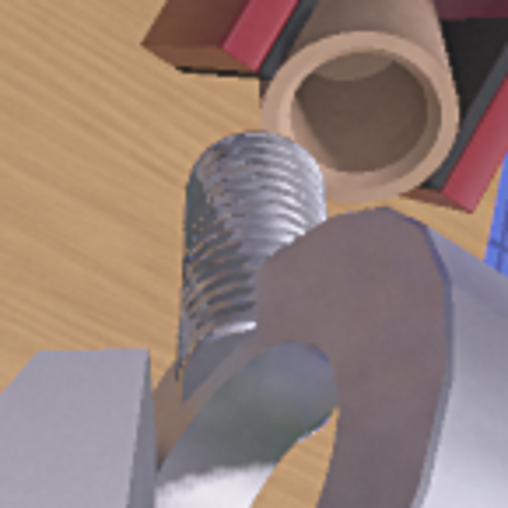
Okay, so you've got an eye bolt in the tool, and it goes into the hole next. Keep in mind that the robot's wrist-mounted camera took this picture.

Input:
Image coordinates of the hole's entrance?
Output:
(359,120)
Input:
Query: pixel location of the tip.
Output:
(255,188)
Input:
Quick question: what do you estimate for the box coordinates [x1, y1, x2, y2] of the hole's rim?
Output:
[290, 58, 429, 179]
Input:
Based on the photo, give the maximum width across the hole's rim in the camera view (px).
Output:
139
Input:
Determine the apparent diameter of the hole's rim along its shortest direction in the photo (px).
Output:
120
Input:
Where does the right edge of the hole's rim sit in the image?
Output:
(429,114)
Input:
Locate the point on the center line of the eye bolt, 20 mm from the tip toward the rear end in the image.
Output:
(258,366)
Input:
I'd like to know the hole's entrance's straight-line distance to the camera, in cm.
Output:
11.9 cm
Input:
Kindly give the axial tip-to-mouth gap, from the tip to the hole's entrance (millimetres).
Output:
6
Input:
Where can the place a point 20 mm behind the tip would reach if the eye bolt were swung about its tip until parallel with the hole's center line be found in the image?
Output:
(258,366)
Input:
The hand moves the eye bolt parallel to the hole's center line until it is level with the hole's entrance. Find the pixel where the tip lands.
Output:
(254,142)
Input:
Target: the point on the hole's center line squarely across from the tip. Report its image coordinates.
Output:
(365,164)
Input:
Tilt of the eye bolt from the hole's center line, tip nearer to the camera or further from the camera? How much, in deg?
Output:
0°
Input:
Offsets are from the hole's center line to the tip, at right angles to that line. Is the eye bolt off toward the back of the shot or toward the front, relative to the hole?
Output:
Toward the back
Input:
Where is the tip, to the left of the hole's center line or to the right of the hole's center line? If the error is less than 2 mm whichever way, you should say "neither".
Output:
Left
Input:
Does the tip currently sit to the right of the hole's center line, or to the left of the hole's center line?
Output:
Left
